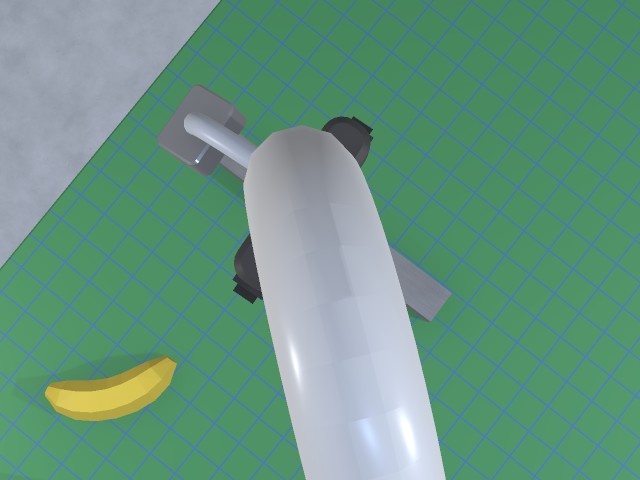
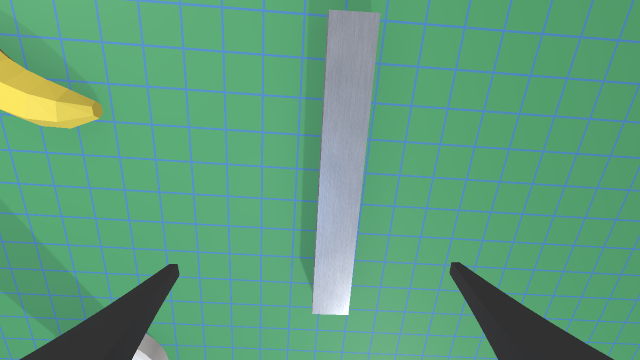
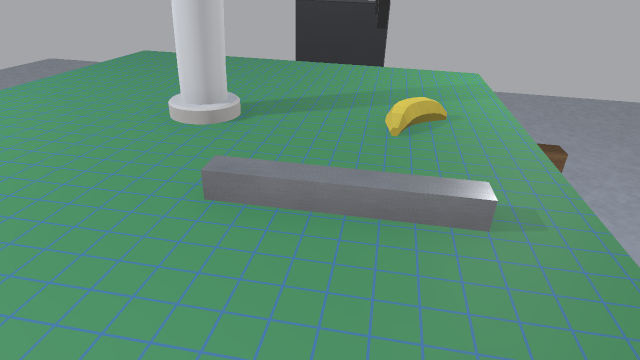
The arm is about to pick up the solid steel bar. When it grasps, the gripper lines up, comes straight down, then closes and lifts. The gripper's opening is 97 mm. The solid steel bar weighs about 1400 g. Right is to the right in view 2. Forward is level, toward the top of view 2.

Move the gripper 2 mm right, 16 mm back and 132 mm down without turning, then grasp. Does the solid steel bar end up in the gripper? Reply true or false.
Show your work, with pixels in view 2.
Open fingertips: (253, 180) and (381, 180)
Their height above the table: 8 mm
Way in: clear.
The fingers overlap it by 19 mm from their tips.
Width at the pads: 30 mm
Once gripped, the pads press on it head-on.
Weight: about 1400 g
Center of mass: (339, 182), 1 mm horizontally from the middle of where it's gripped
The pads can hold that.
Answer: true

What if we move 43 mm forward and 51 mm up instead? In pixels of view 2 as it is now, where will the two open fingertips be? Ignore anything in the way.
(11, 239) and (608, 236)
